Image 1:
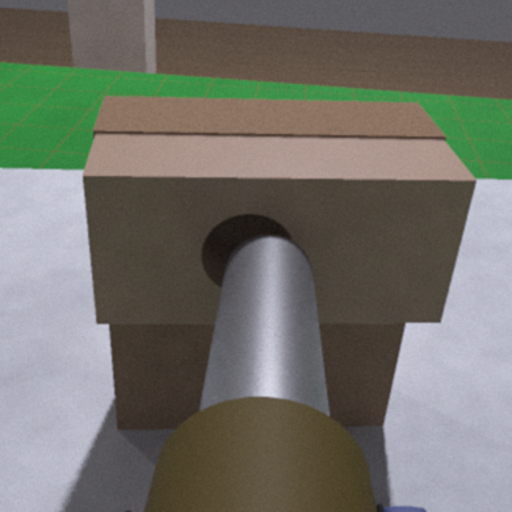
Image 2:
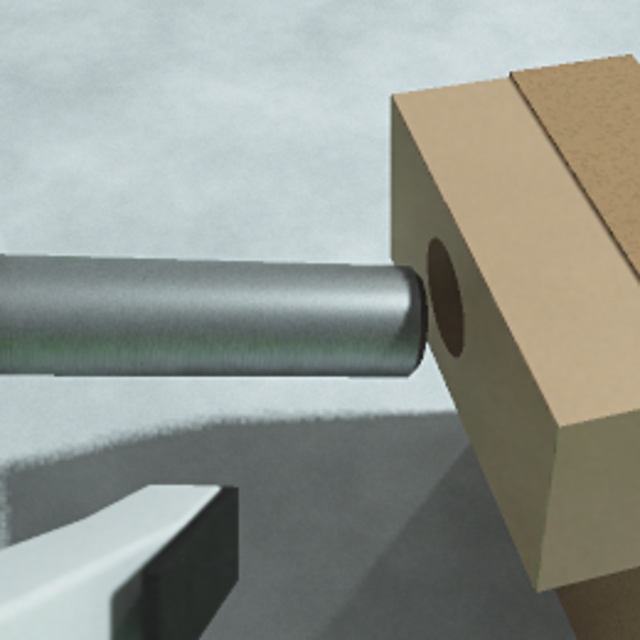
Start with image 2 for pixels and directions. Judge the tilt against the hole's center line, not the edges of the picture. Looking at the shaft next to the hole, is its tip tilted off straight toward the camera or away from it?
Its tip is tilted off away from the camera.
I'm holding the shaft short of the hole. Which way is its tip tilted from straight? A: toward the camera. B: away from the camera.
B
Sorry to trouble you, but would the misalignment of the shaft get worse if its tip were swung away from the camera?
Yes
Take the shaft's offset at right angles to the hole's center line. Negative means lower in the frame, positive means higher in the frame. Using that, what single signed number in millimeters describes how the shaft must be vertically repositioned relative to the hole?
+3.8 mm
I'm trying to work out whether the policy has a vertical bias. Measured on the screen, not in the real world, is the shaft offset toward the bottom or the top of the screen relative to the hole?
Bottom
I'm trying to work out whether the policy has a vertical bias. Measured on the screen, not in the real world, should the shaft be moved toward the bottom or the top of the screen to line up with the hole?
Top
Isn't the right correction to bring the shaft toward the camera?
No
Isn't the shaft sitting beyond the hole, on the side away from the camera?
No
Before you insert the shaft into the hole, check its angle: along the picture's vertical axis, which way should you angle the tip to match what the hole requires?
Up
